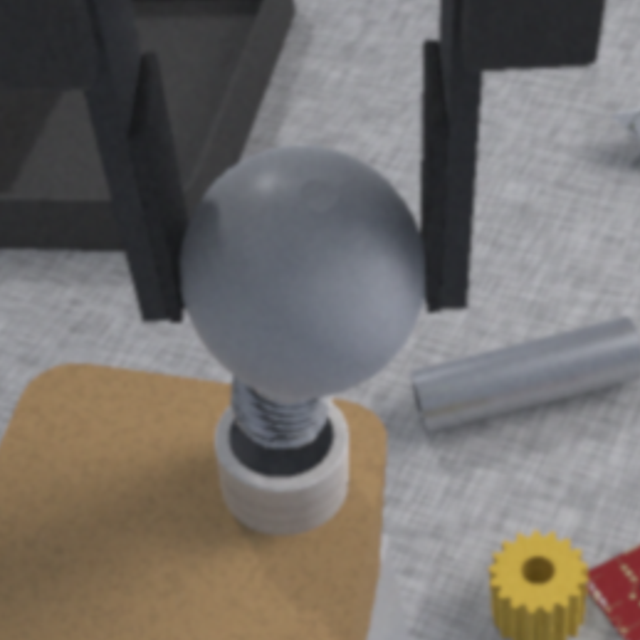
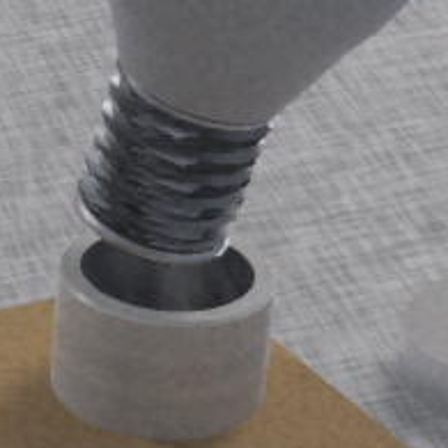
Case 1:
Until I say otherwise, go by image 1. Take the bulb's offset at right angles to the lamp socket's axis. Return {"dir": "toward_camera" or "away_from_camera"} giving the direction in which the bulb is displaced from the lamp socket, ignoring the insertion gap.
{"dir": "away_from_camera"}
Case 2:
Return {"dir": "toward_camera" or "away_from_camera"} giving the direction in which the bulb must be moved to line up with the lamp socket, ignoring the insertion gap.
{"dir": "toward_camera"}
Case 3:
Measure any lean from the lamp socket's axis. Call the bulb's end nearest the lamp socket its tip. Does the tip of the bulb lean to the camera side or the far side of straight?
It leans to the far side, by 11°.
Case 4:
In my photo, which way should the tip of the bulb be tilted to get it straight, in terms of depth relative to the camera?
Toward the camera
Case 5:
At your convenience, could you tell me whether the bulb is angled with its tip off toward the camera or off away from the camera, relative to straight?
Away
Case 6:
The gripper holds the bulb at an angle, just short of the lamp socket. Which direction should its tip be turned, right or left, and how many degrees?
Right, 7 degrees
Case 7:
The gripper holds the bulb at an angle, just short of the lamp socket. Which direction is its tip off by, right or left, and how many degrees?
Left, 7 degrees
